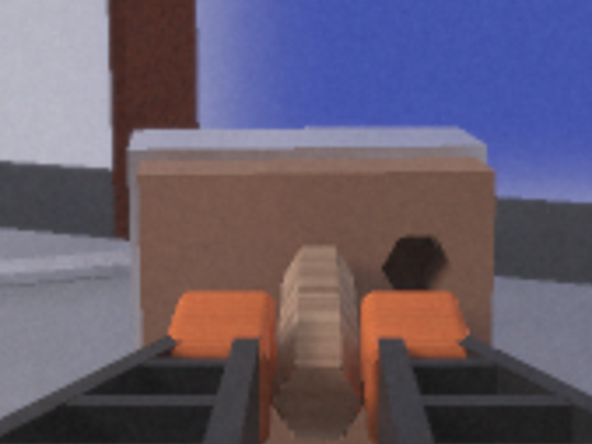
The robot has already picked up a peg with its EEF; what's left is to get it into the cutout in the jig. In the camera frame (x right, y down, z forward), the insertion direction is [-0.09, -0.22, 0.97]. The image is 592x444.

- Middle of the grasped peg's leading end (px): (318, 276)
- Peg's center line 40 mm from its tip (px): (318, 372)
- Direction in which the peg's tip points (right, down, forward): [0.00, -0.25, 0.97]
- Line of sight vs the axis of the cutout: 14°
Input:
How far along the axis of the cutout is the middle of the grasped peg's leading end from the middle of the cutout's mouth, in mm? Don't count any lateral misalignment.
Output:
Unclear from nearly end-on: about 0 to 9 mm. A look from the side would help.
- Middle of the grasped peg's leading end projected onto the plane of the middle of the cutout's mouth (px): (317, 273)
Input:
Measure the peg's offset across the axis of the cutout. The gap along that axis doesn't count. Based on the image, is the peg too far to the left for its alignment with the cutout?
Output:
Yes
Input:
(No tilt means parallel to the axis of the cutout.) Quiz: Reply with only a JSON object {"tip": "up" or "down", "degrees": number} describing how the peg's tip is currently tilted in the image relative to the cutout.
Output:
{"tip": "up", "degrees": 2}
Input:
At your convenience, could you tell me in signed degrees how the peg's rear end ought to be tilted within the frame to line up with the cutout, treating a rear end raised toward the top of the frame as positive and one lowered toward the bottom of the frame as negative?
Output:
+2°
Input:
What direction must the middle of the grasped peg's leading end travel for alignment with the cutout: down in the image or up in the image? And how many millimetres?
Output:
Up, 0.5 mm
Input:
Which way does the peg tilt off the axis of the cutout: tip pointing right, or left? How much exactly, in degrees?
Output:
Right, 5°
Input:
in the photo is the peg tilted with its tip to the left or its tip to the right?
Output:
right
